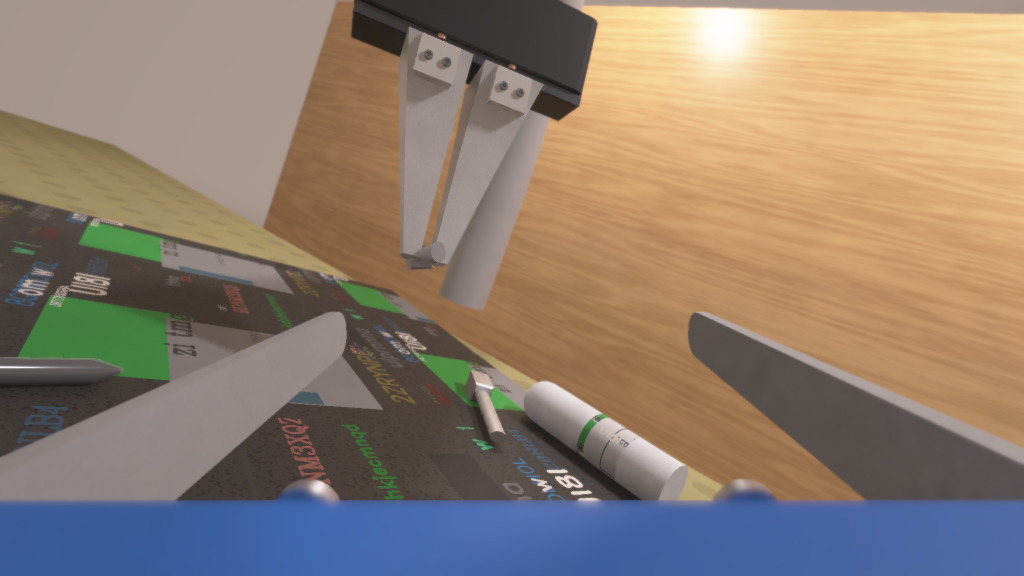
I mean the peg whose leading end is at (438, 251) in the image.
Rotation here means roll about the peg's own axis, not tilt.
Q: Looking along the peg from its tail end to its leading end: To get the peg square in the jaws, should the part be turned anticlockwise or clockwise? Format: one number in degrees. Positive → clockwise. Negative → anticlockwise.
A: -16.8
